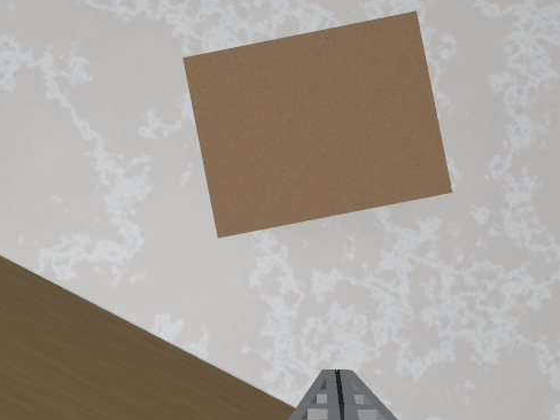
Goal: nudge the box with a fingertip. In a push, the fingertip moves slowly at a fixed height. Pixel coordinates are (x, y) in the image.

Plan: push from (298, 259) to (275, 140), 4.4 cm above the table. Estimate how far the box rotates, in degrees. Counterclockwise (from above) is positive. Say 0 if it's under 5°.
-26
